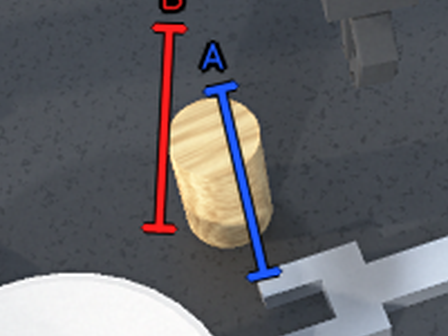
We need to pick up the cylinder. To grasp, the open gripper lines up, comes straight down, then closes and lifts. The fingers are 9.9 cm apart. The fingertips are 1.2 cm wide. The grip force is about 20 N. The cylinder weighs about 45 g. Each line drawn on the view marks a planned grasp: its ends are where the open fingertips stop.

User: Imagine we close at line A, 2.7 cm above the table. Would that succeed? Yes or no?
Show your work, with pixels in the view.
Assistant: Open fingertips: [220, 88] and [264, 274]
Way in: clear.
The fingers overlap it by 3.6 cm from their tips.
Width at the pads: 3.8 cm
Once gripped, the pads press on it about 10° from head-on.
Weight: about 45 g
Center of mass: [221, 175], 0.8 cm horizontally from the middle of where it's gripped
The pads can hold that.
Answer: Yes
